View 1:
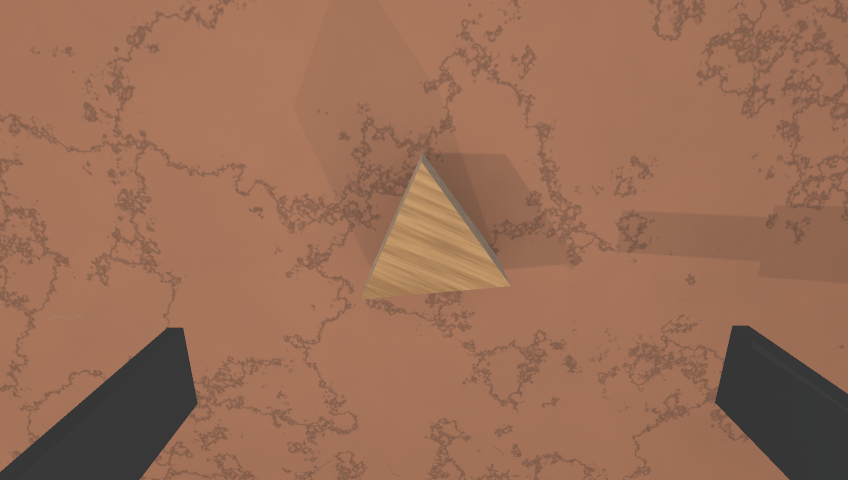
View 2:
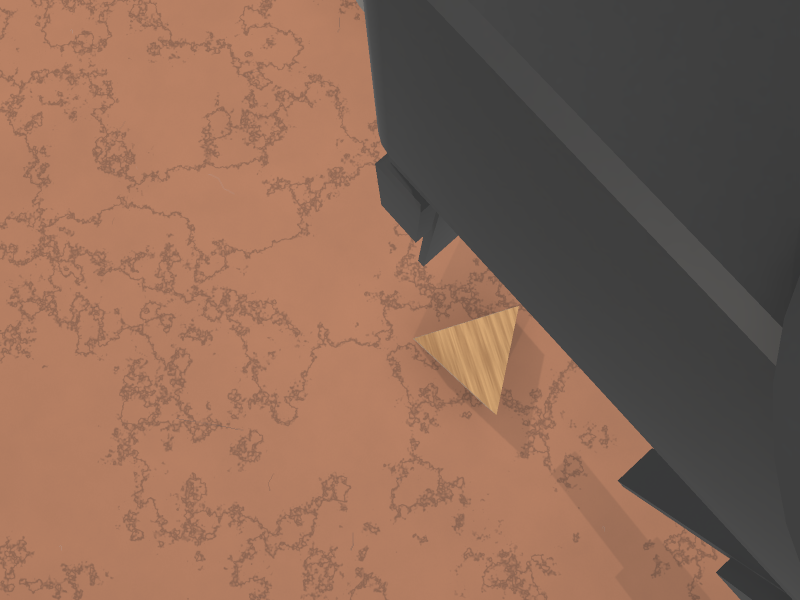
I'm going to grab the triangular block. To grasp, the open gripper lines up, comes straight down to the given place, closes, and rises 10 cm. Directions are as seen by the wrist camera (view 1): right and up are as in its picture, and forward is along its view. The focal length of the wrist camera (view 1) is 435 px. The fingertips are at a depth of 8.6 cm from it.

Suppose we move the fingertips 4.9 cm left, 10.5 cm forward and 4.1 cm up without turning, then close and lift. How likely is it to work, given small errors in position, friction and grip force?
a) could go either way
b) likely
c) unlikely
c

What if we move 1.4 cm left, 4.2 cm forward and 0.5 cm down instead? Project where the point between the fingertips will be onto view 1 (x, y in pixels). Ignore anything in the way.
(398, 340)

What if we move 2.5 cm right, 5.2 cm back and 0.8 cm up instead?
(822, 457)

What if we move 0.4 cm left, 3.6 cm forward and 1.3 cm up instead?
(431, 279)

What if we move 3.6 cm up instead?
(455, 181)

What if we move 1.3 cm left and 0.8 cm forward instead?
(392, 353)
